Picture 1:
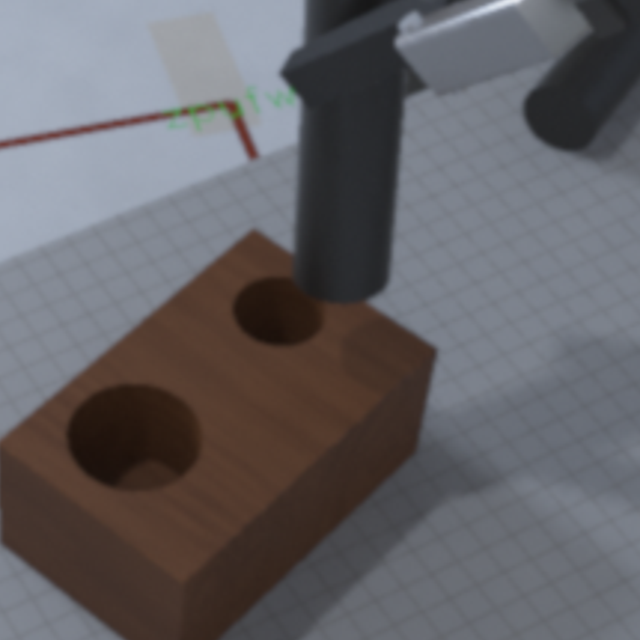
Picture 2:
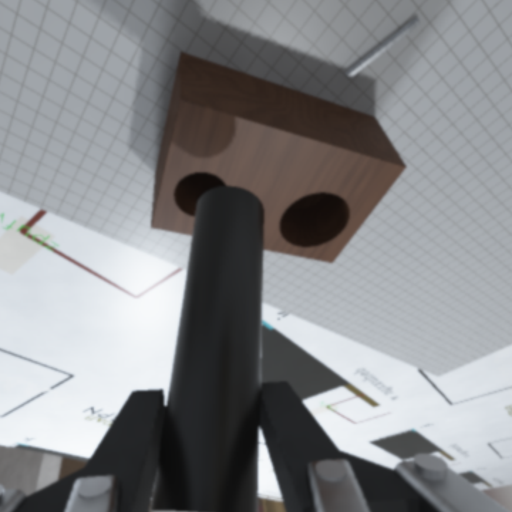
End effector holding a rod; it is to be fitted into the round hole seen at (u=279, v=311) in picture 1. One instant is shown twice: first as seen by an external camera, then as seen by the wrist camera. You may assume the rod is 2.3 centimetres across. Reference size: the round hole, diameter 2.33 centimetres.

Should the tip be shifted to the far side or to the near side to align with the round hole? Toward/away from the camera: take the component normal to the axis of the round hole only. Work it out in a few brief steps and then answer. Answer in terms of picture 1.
Picture 1: tip at (341, 273), round hole at (279, 311)
Picture 2: tip at (230, 212), round hole at (201, 196)
Let g be the gap along the axis, d the offset away from picture 1's camera, and s the offset to the right in picture 1
s ≈ 13.4 mm
In picture 1 it looks 10.4 mm out along the axis: 0.66 g + 0.75 d - 0.01 s = 10.4
In picture 2 it looks 9.3 mm across the axis (right is positive): -0.96 d - 0.27 s = 9.3
Solving: g = 31.3 mm, d = -13.5 mm
Final answer: Far side
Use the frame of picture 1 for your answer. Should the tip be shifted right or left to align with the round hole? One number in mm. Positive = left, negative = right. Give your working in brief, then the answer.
Tip at (341, 273), round hole at (279, 311)
Gap along the axis ≈ 31.6 mm
Pushed straight in, it lands at (327, 359)
Its miss has a component of 54.9 px right
Scale that way ≈ 4.09 px/mm
Offset = 54.9 / 4.09 = 13.4 mm
Final answer: 13.4
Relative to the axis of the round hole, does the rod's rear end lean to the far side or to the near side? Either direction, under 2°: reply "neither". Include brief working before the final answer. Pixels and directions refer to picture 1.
If it were straight, the rod would be seen about 42° from end-on
It's seen about 51° from end-on
Its rear end leans 51 - 42 = 9° to the far side, so its tip points to the near side
Final answer: Far side
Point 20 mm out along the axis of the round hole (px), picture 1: (285, 256)
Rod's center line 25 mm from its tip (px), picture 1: (346, 186)
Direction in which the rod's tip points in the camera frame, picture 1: [0.04, 0.73, 0.68]
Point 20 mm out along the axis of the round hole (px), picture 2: (203, 228)
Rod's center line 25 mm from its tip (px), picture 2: (225, 272)
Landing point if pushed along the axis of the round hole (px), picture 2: (224, 159)
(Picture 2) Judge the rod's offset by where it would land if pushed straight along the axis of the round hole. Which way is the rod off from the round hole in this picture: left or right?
right
